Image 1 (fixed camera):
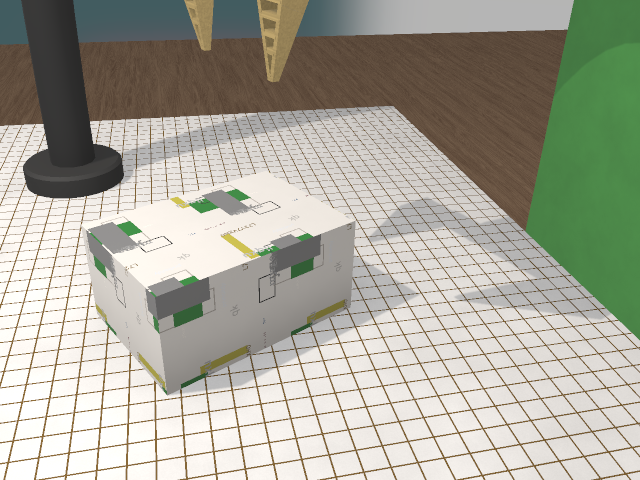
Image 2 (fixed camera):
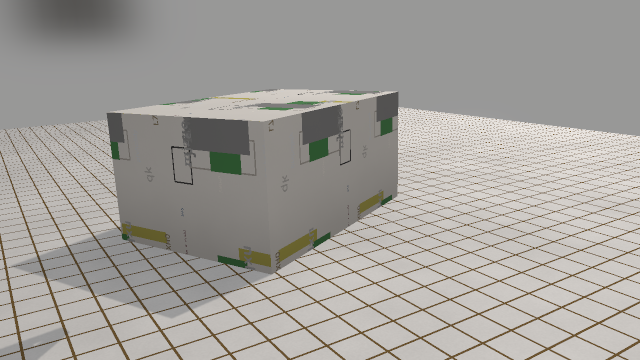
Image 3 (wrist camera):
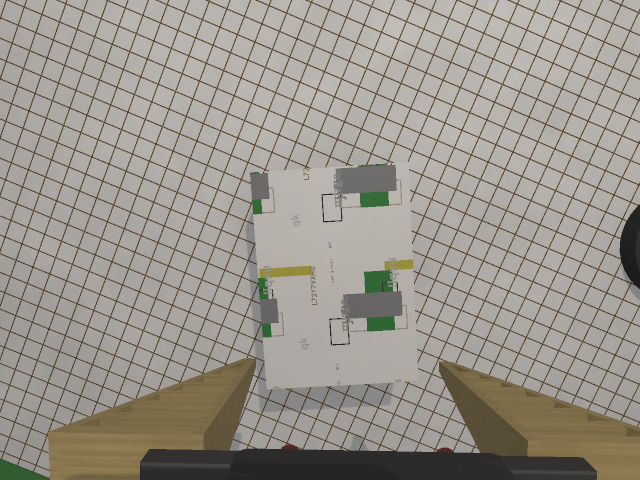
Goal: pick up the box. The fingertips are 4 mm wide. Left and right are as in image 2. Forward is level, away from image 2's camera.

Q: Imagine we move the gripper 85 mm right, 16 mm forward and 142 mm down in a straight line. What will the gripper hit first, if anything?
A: The box
